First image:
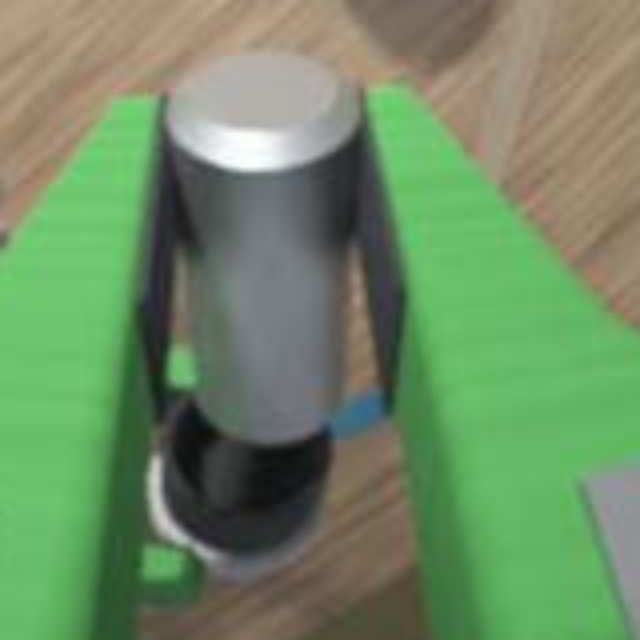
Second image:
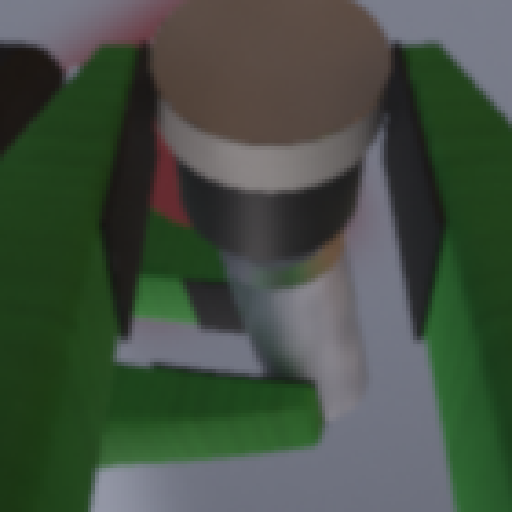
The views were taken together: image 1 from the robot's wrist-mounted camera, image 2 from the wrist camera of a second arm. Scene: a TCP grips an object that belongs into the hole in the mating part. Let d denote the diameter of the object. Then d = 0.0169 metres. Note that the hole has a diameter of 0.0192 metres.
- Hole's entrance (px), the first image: (247, 444)
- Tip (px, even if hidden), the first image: (270, 394)
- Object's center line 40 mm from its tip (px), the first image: (263, 126)
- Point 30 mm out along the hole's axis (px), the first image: (268, 331)
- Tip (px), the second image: (280, 232)
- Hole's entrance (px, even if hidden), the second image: (269, 188)
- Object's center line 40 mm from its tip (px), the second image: (316, 374)
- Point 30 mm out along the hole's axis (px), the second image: (268, 300)
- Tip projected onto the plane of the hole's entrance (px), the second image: (282, 178)
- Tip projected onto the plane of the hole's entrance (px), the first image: (262, 435)
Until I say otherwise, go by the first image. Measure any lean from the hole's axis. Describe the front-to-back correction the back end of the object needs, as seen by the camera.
Leaning toward the camera
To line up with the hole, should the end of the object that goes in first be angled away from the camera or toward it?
away
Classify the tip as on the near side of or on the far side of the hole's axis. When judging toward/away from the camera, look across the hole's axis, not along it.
Far side
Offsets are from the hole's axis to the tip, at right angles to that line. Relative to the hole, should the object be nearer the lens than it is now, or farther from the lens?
Nearer
